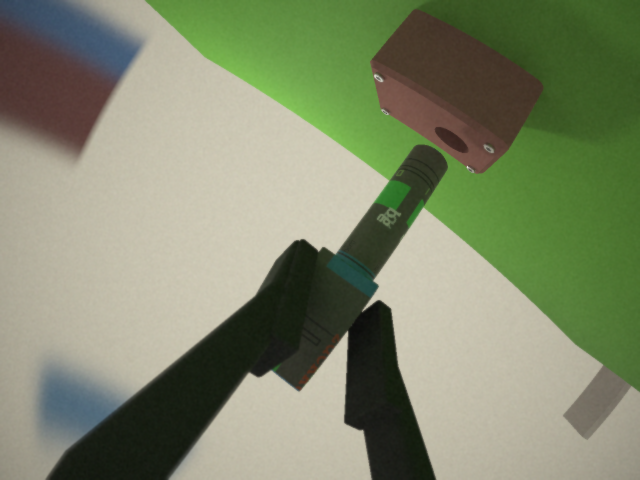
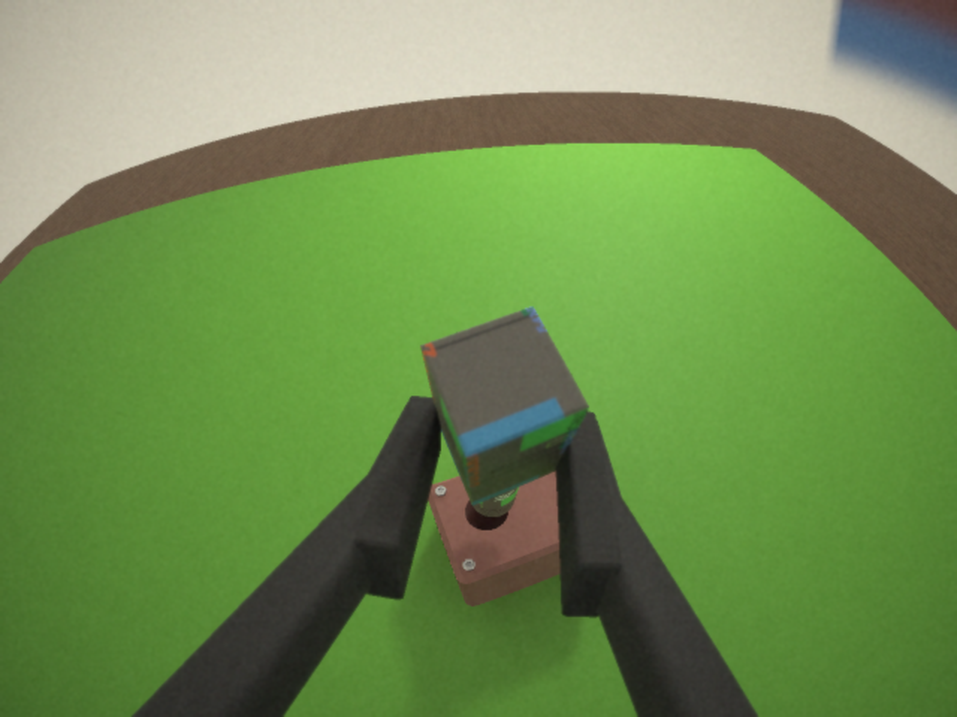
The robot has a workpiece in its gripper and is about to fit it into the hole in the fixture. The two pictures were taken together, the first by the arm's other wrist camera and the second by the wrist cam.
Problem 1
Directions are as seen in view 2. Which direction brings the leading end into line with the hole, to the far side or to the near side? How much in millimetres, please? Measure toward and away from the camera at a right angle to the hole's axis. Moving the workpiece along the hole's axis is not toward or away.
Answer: 0.0 mm
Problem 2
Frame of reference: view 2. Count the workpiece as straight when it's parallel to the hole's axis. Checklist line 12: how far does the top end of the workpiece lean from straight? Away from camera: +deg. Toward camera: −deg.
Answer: -17°
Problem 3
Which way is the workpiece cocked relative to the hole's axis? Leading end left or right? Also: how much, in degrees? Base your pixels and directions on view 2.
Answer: Left, 2 degrees
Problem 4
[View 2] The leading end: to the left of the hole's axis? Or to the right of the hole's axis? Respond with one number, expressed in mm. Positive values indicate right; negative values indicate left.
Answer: 2.6
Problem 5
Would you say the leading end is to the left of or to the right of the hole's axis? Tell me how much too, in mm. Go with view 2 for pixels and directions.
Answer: Right, 2.6 mm
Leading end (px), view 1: (430, 157)
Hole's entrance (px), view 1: (451, 140)
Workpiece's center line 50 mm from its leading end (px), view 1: (355, 265)
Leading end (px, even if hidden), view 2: (492, 495)
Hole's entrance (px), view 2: (486, 511)
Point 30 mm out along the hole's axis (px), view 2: (481, 466)
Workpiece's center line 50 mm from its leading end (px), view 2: (496, 452)
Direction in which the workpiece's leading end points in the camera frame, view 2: [0.00, 0.49, 0.87]
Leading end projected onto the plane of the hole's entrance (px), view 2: (494, 510)
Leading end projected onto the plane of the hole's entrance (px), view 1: (446, 135)
